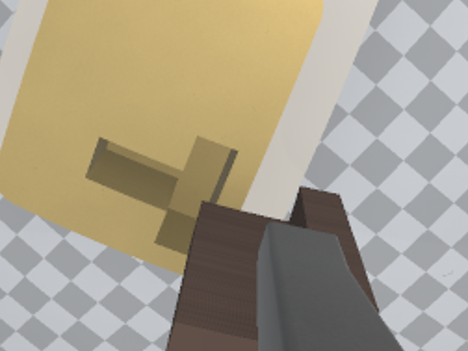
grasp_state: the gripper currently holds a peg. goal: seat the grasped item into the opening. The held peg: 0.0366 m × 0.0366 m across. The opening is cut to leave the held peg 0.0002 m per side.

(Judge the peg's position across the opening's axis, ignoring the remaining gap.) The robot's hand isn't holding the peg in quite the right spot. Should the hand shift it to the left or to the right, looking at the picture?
It should shift it to the left.
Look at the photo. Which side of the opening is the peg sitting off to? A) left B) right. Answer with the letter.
B
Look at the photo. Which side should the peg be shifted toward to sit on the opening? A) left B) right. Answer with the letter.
A
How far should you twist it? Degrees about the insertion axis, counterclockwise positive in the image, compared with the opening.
-6
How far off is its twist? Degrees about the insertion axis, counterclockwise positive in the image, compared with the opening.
+6
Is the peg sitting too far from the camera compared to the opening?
Yes
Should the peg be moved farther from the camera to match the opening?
No
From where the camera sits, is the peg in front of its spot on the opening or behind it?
behind
